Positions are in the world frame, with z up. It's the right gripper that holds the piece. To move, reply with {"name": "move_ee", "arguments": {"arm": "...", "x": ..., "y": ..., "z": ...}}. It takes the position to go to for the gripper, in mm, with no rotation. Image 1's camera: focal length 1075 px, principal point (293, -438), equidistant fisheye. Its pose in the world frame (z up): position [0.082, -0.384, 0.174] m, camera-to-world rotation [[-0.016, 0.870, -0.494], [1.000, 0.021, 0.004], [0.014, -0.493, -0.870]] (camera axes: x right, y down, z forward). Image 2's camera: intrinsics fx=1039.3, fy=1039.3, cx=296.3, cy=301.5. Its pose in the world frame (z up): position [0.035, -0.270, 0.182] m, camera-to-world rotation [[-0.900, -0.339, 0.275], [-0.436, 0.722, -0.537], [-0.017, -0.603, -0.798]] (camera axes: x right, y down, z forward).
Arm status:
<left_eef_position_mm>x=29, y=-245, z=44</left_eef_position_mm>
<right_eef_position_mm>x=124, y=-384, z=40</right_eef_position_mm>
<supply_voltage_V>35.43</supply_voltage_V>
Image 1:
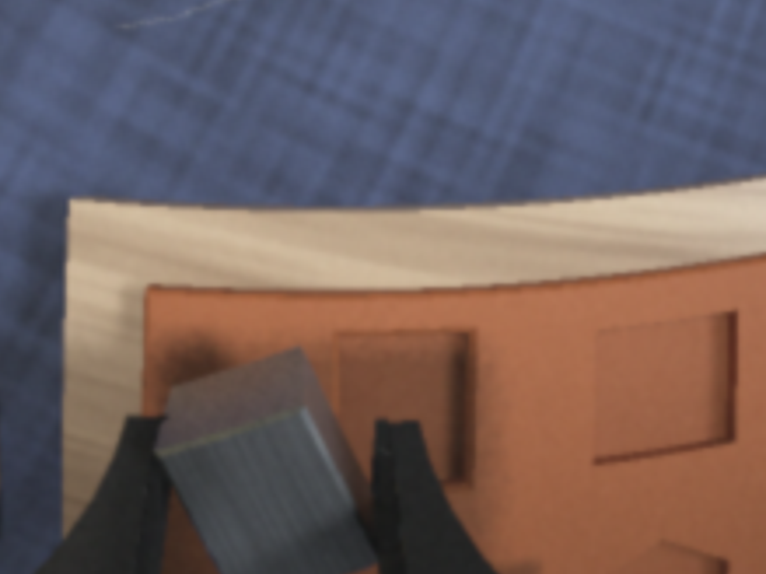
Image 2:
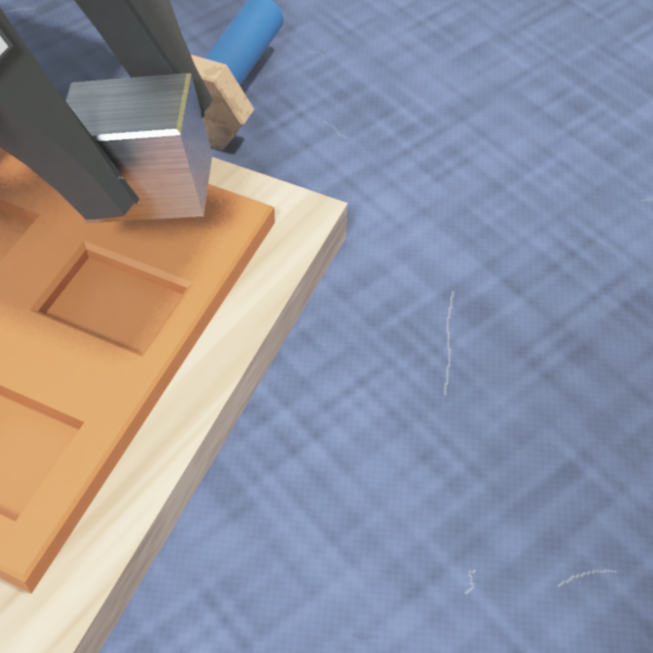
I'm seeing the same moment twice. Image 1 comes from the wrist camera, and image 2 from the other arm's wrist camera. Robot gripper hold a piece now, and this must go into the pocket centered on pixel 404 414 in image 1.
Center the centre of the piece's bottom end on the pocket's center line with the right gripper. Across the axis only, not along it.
{"name": "move_ee", "arguments": {"arm": "right", "x": 124, "y": -366, "z": 40}}
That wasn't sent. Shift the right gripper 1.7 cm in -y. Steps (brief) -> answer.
Now at x=124, y=-384, z=40
Move by x=0, y=-17, z=0
x: 124 + 0 = 124
y: -384 - 17 = -401
z: 40 + 0 = 40
Final answer: {"name": "move_ee", "arguments": {"arm": "right", "x": 124, "y": -401, "z": 40}}
